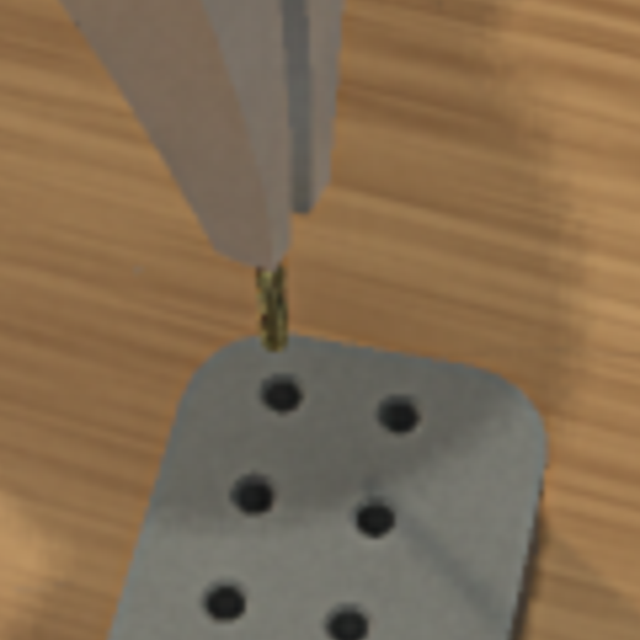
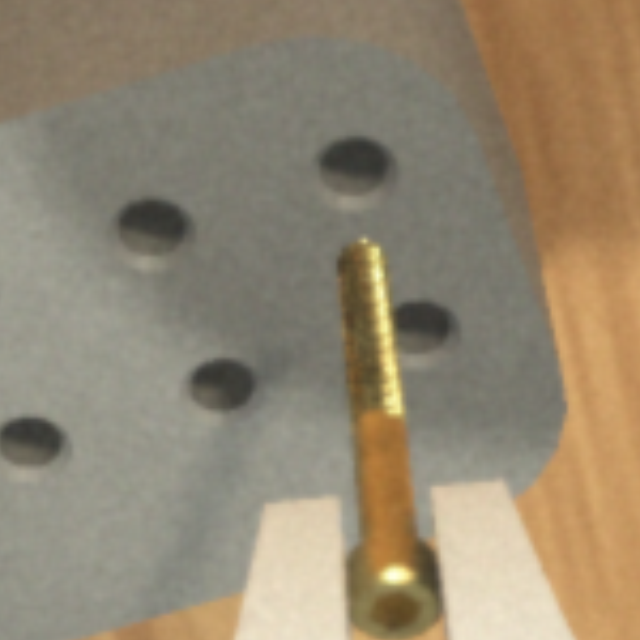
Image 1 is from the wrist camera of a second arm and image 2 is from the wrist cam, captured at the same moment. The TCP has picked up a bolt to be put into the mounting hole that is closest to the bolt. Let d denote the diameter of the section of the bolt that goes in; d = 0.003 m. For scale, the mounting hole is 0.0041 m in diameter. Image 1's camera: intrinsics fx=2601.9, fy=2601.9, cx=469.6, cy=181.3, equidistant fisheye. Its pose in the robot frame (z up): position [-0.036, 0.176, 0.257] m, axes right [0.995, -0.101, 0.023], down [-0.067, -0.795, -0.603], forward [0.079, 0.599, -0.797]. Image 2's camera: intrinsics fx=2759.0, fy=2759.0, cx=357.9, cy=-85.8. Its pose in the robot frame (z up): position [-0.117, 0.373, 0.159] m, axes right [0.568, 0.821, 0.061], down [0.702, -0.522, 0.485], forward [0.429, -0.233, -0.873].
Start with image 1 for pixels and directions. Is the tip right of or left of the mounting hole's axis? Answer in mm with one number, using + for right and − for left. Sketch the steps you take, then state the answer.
Tip at (274, 342), mounting hole at (283, 393)
Gap along the axis ≈ 9.6 mm
Pushed straight in, it lands at (277, 391)
Its miss has a component of 5.5 px left
Scale that way ≈ 9.34 px/mm
Offset = 5.5 / 9.34 = 0.6 mm
So: -0.6
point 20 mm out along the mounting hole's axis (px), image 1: (276, 287)
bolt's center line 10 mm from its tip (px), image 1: (271, 288)
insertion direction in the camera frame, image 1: [-0.02, 0.60, 0.80]
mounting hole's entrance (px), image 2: (354, 174)
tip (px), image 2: (362, 260)
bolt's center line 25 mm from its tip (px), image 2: (391, 569)
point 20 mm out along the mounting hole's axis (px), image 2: (376, 385)
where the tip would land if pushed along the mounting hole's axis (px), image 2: (352, 165)
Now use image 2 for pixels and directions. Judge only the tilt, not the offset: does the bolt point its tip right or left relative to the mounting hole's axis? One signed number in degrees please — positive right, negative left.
0
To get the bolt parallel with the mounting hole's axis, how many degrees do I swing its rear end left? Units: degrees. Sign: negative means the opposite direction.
0
